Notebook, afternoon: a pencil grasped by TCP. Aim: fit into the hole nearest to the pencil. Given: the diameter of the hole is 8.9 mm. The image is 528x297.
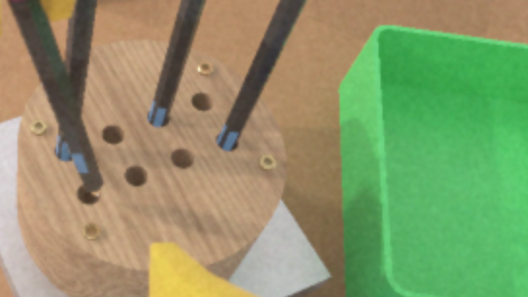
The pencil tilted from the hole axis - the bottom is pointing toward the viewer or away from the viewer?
away
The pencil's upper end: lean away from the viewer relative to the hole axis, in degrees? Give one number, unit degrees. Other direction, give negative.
-11
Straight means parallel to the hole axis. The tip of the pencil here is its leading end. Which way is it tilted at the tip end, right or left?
right
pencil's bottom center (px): (97, 194)
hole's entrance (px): (88, 194)
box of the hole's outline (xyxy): [76, 183, 100, 204]
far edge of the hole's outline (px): (90, 183)
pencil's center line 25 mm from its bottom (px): (88, 170)
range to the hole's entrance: 28.2 cm
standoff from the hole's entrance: 5.0 mm
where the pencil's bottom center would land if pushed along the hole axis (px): (96, 201)
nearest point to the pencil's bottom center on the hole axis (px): (89, 187)
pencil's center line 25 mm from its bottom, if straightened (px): (104, 160)
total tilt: 15 degrees
